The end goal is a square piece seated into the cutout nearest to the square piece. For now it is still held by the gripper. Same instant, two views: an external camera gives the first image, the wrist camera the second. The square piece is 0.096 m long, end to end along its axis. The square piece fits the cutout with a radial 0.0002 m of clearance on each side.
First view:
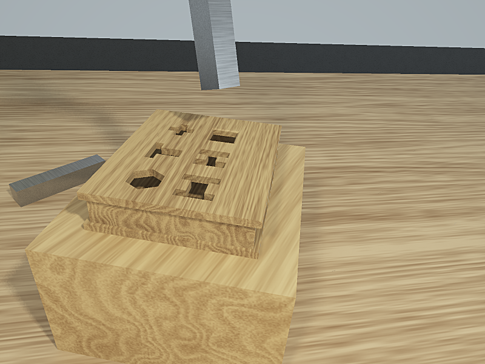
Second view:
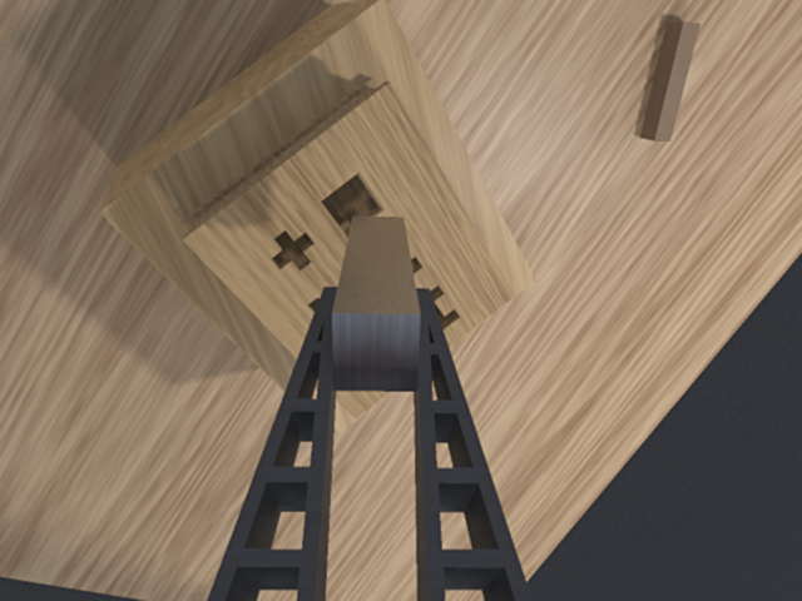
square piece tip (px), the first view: (220, 88)
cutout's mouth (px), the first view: (223, 135)
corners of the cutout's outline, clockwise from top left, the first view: (213, 128), (238, 131), (233, 142), (207, 139)
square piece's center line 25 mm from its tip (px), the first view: (215, 49)
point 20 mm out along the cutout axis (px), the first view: (224, 110)
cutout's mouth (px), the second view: (352, 205)
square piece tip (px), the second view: (377, 241)
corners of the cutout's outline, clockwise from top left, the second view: (321, 201), (357, 174), (381, 209), (346, 236)
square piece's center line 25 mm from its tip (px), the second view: (377, 260)
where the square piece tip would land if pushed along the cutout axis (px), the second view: (351, 214)
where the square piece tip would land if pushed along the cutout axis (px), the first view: (218, 136)
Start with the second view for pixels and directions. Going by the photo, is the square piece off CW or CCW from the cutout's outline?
It's off 35° CW.
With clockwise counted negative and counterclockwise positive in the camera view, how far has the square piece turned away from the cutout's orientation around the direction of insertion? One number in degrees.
-35°
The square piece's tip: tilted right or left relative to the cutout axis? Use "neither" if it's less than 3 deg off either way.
right
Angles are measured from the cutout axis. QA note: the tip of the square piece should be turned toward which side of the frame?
Left
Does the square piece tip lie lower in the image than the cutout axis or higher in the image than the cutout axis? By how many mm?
3.8 mm lower
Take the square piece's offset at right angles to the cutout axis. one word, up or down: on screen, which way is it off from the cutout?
down
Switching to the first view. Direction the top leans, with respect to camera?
Away from the camera.
